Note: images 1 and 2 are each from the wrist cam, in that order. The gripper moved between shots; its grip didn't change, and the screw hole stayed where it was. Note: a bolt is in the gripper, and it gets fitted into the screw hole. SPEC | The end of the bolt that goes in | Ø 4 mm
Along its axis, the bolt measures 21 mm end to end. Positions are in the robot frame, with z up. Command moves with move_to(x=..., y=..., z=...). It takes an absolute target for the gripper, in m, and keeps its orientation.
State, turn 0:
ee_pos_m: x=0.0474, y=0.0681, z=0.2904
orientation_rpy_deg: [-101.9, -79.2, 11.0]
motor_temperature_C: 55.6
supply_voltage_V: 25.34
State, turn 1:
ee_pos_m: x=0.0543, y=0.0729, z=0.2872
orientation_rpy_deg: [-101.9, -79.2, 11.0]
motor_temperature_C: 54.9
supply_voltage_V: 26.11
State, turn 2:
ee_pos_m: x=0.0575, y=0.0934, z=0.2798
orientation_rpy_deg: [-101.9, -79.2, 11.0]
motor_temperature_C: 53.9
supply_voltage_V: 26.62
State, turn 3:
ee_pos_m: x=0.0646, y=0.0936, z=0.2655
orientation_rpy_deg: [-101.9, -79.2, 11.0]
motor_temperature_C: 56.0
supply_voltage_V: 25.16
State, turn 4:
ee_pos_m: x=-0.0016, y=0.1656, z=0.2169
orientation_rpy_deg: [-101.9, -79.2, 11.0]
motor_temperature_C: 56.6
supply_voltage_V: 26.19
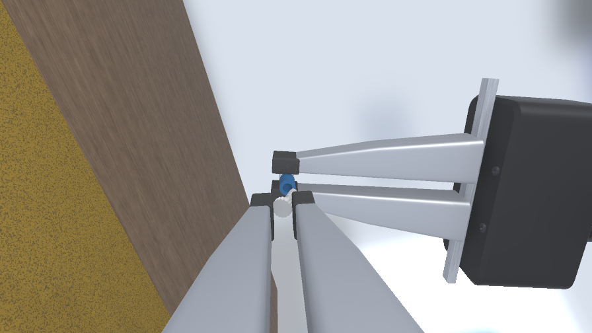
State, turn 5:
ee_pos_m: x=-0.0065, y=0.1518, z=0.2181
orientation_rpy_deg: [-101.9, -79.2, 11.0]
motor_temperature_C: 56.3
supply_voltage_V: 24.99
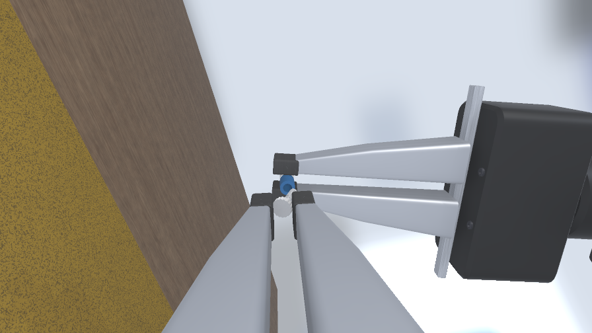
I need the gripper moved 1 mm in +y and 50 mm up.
move_to(x=-0.0065, y=0.1528, z=0.2681)

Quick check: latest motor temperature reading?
56.3 C

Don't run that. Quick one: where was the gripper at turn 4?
x=-0.0016, y=0.1656, z=0.2169
